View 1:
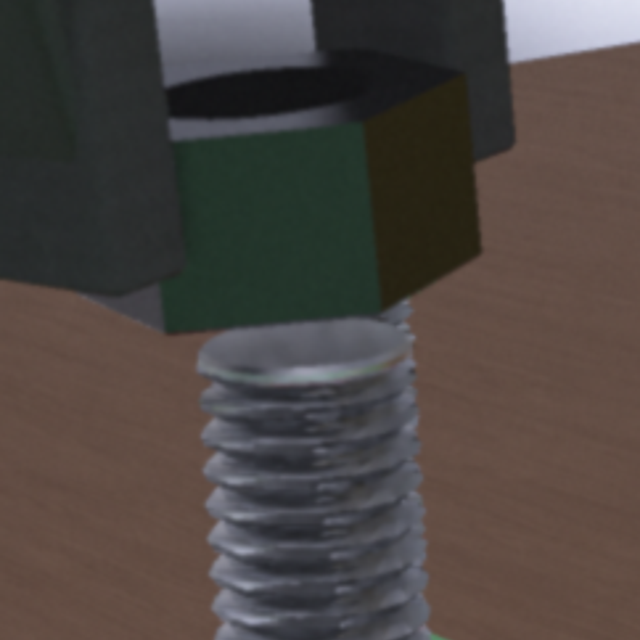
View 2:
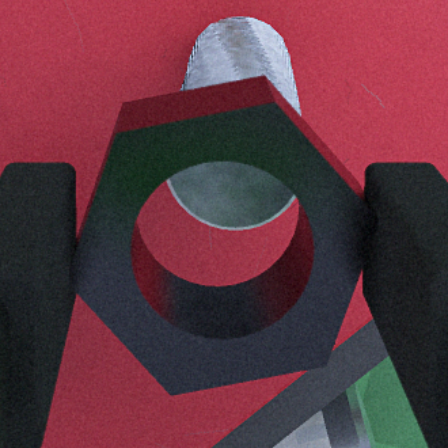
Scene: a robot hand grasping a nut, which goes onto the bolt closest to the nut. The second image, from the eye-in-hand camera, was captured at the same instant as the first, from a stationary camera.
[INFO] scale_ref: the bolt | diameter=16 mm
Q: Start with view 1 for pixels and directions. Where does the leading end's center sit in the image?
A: (278, 276)

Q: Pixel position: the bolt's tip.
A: (305, 342)

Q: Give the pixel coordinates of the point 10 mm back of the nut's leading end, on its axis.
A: (263, 141)

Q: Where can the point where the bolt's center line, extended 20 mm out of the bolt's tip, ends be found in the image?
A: (287, 63)

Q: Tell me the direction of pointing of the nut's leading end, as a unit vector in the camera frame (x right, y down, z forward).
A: [0.09, 0.95, 0.29]

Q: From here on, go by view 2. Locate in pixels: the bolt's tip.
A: (234, 161)

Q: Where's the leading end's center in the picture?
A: (217, 207)

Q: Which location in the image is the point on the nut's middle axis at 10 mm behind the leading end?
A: (220, 238)

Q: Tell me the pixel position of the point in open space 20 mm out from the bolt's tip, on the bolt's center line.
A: (230, 219)

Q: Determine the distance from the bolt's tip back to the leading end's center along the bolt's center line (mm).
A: 4.0 mm

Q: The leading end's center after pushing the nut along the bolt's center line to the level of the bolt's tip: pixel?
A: (218, 196)

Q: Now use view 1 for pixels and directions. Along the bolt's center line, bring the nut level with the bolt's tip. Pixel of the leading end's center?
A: (281, 330)

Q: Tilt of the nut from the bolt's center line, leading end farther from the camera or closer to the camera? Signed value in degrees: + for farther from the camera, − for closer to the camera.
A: 2.7

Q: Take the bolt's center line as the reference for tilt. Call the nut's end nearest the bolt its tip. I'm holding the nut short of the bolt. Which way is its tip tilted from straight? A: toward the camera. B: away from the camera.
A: B

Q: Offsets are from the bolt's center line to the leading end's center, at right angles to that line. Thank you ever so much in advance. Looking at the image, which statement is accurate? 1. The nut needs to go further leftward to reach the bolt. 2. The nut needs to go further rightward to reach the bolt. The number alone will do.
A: 2

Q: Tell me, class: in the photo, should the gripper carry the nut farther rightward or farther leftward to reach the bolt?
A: It should carry it farther rightward.

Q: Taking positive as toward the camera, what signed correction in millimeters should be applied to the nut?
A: +3.8 mm

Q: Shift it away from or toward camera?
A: Toward

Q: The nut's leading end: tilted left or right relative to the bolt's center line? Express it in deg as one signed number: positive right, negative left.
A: 2.6

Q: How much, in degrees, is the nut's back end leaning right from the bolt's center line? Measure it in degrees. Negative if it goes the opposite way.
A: -2.6

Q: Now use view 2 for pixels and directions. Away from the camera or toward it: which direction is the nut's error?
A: Away from the camera.
